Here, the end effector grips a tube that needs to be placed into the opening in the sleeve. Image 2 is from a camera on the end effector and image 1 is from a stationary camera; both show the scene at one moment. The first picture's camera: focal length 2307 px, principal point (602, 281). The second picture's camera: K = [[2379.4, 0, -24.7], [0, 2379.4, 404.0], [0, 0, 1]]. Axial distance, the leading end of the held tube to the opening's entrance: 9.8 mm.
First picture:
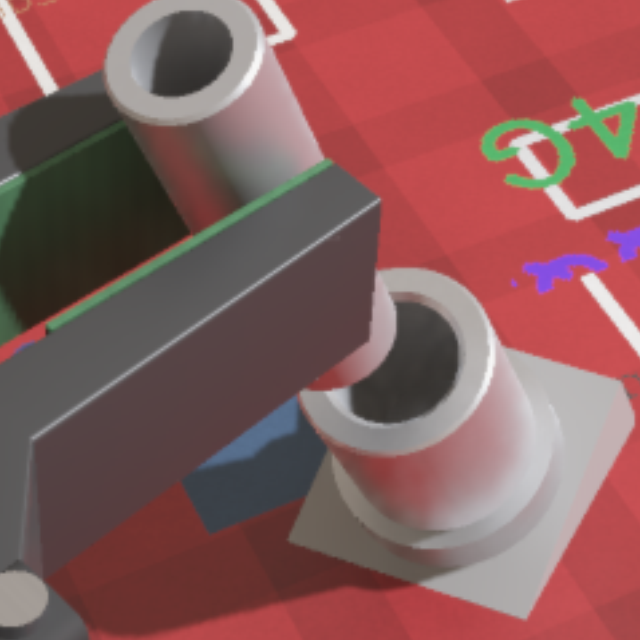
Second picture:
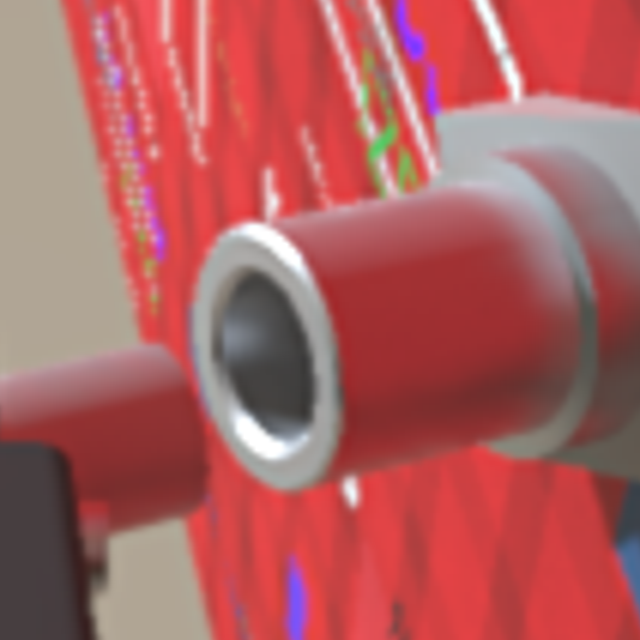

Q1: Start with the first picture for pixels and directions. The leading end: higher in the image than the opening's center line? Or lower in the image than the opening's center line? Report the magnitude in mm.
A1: lower, 1.1 mm

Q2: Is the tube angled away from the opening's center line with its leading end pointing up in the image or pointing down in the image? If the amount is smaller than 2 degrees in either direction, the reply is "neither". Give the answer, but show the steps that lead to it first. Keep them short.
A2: Leading end at (330, 330)
30 mm back along its center line: (238, 159)
If it were straight, that would be at (233, 182)
The difference has a component of 23.1 px up in the image
At about 10.56 px/mm, that's 23.1 / 10.56 = 2.2 mm
Its back end leans asin(2.2 / 30) = 4° that way, so its leading end points down in the image
Final answer: down

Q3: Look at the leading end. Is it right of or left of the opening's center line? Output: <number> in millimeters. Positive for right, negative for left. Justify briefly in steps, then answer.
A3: Leading end at (330, 330), opening at (392, 358)
Gap along the axis ≈ 9.8 mm
Pushed straight in, it lands at (356, 370)
Its miss has a component of 35.4 px left
Scale that way ≈ 9.87 px/mm
Offset = 35.4 / 9.87 = 3.6 mm
Final answer: -3.6
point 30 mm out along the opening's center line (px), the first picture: (308, 221)
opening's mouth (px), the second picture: (261, 361)
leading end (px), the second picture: (168, 429)
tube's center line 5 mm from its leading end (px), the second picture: (106, 444)
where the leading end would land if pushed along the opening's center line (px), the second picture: (281, 403)

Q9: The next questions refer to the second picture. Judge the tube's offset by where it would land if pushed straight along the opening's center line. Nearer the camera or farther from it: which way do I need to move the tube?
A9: Farther from it.

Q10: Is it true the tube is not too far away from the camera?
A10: Yes
